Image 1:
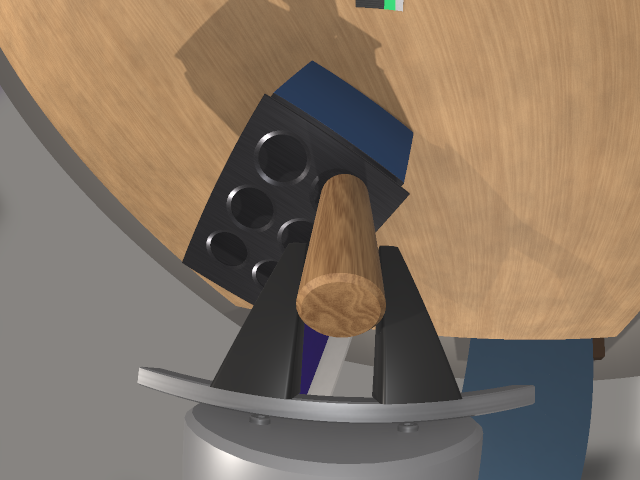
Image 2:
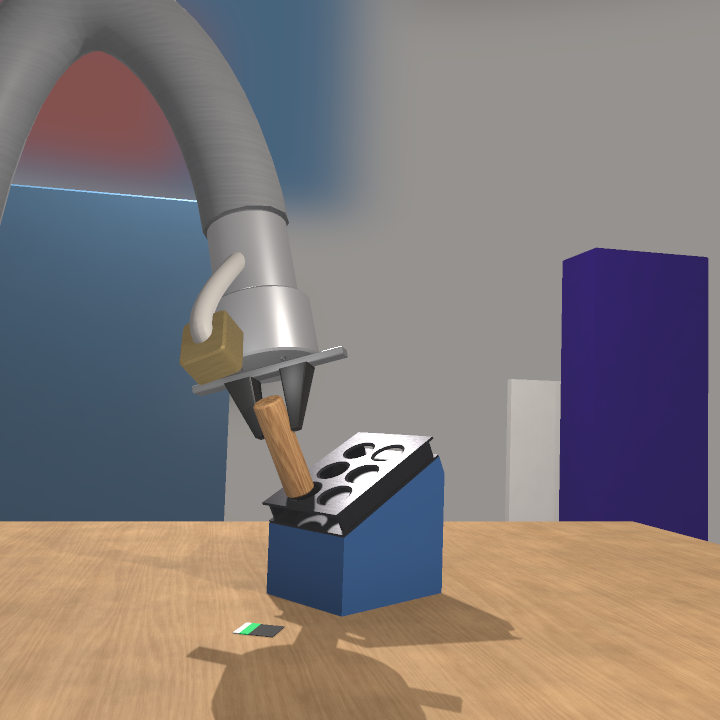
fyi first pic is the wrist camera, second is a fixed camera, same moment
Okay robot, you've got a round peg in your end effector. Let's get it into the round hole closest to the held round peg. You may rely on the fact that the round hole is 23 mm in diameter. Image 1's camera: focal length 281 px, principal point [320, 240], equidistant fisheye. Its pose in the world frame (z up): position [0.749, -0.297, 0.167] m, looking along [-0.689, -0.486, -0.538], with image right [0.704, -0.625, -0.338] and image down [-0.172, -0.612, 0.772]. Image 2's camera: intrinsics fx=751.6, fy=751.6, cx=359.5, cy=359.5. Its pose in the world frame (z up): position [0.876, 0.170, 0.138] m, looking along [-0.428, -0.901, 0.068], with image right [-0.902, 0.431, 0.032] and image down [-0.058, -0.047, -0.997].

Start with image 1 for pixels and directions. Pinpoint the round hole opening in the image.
[337, 196]
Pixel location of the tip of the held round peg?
[344, 195]
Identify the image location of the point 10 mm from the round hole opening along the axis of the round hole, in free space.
[336, 204]
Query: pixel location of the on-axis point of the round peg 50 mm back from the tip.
[343, 256]
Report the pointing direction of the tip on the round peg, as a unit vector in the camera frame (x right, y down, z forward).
[0.09, -0.51, 0.85]
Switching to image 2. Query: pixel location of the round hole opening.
[305, 491]
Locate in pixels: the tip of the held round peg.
[300, 491]
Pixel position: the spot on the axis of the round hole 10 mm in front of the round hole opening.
[301, 479]
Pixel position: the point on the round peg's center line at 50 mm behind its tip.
[278, 431]
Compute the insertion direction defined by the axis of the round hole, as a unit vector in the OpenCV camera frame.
[0.30, 0.92, 0.27]
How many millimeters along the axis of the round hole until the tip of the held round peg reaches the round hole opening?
1 mm
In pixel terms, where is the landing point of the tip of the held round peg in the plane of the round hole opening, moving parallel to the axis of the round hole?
[300, 492]
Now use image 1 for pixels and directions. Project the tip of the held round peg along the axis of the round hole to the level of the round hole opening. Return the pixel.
[344, 194]
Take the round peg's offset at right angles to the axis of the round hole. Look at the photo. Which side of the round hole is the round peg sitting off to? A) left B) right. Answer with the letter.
B
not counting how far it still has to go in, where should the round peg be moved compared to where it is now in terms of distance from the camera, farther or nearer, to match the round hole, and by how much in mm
farther, 1 mm
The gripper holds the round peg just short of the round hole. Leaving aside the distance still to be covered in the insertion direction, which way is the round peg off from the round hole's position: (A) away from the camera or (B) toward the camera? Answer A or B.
B
